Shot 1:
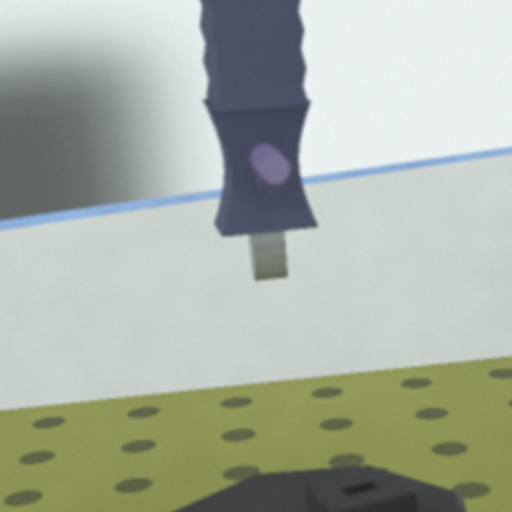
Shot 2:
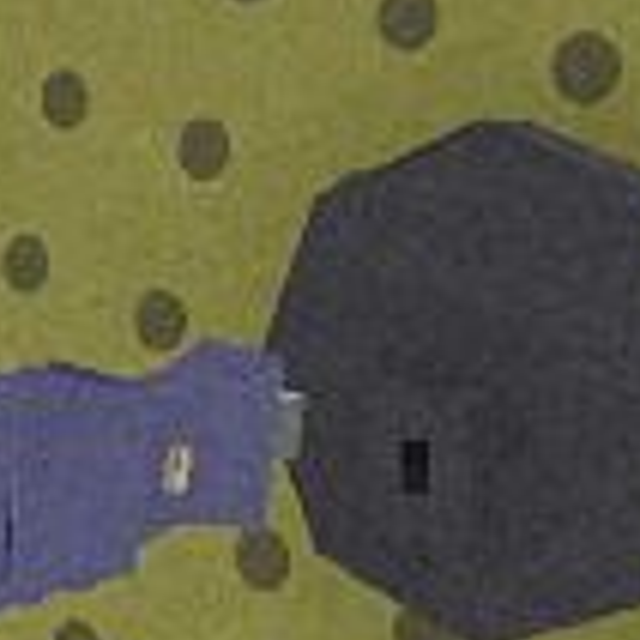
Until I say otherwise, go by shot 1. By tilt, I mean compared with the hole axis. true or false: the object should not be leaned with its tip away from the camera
true

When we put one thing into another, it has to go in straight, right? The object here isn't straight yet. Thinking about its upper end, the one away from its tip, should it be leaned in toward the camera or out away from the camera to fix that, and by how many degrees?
Out away from the camera, 4 degrees.

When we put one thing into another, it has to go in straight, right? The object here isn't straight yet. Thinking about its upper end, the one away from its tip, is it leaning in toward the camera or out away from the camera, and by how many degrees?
In toward the camera, 4 degrees.

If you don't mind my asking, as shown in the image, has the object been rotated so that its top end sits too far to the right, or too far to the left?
Its top end sits 2° too far to the right.

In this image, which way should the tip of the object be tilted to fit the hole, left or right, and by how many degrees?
Right, 2 degrees

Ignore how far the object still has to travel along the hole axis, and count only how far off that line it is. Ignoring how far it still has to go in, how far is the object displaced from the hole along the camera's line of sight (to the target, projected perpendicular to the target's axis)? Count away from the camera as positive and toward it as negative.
+2.5 mm

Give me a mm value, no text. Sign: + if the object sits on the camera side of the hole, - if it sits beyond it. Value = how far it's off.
-2.5

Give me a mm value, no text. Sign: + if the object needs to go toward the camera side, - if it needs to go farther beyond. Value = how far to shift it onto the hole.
2.5

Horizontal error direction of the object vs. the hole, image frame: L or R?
L

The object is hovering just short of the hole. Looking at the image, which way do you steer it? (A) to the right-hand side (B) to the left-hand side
A
